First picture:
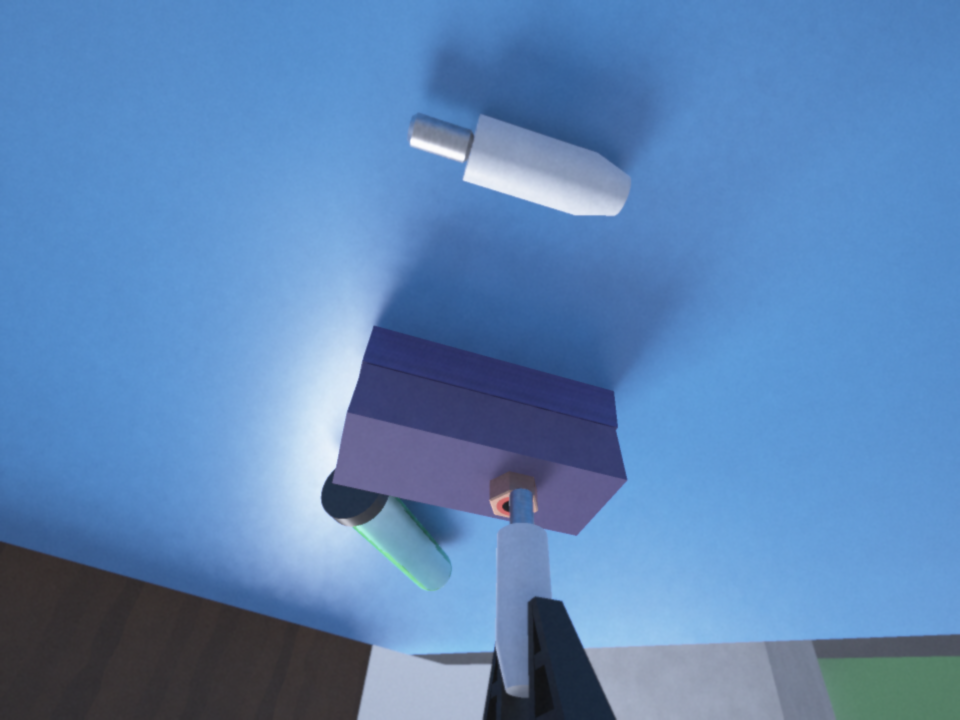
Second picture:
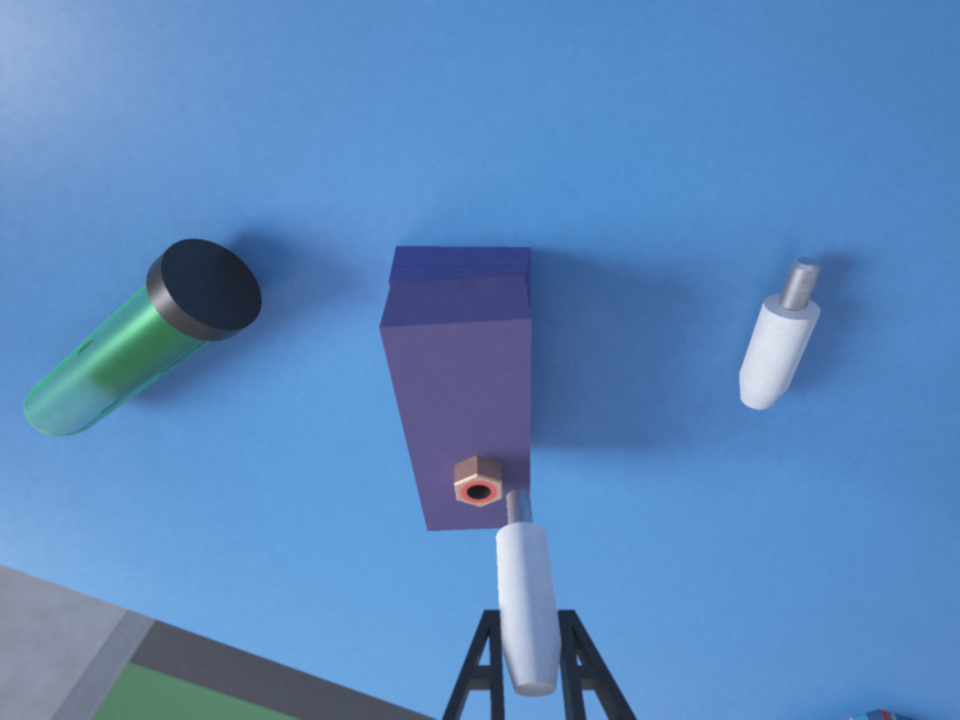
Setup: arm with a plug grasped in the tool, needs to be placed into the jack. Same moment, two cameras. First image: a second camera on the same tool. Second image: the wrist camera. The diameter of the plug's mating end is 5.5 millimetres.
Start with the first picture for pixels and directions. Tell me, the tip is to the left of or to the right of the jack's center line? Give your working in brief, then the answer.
Tip at (520, 492), jack at (513, 506)
Gap along the axis ≈ 2.2 mm
Pushed straight in, it lands at (520, 484)
Its miss has a component of 7.2 px right
Scale that way ≈ 4.12 px/mm
Offset = 7.2 / 4.12 = 1.7 mm
Answer: Right
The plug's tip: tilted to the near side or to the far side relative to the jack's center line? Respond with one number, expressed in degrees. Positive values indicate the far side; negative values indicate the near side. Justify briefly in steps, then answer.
Tip at (520, 492)
30 mm back along its center line: (524, 631)
If it were straight, that would be at (524, 631)
The difference has a component of 0.0 px to the far side
At about 2.08 px/mm, that's 0.0 / 2.08 = 0.0 mm
Its tail end leans asin(0.0 / 30) = 0° that way
Answer: 0
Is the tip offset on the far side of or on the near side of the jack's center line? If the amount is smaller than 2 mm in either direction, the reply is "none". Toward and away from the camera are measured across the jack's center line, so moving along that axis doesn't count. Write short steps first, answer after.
The first picture: tip at (520, 492), jack at (513, 506)
The second picture: tip at (518, 493), jack at (478, 492)
Let g be the gap along the axis, d the offset away from the first picture's camera, and s the offset to the right in the first picture
s ≈ 1.8 mm
In the first picture it looks -3.1 mm out along the axis: 0.85 g + 0.53 d = -3.1
In the second picture it looks 9.2 mm across the axis (right is positive): -0.91 d + 0.42 s = 9.2
Solving: g = 2.1 mm, d = -9.3 mm
Answer: Near side
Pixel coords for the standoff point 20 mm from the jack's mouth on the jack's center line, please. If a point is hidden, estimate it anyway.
(515, 587)
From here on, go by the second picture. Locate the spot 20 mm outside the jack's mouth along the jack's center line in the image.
(479, 572)
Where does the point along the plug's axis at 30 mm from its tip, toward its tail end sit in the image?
(529, 630)
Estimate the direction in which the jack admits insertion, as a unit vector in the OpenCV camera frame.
[0.00, -0.63, 0.78]
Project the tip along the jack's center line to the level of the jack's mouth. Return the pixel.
(517, 485)
